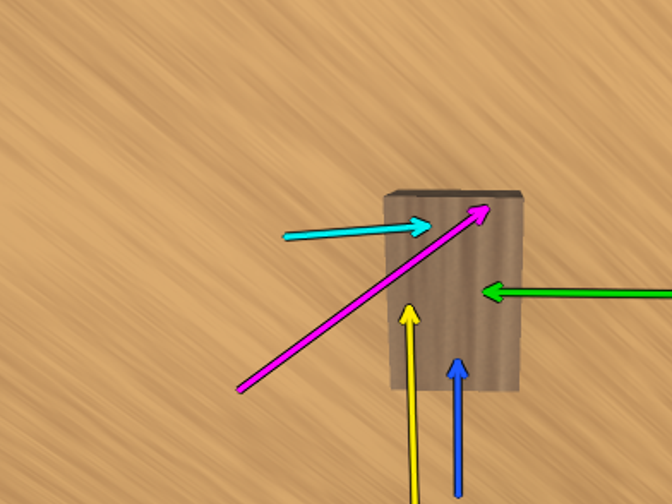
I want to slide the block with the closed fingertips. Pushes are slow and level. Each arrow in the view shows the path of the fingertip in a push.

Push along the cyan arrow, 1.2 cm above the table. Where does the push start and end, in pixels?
From [286, 236] to [427, 226]

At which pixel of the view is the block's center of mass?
[457, 287]

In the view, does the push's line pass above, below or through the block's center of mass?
Above it

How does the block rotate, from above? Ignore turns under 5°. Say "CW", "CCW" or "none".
CW
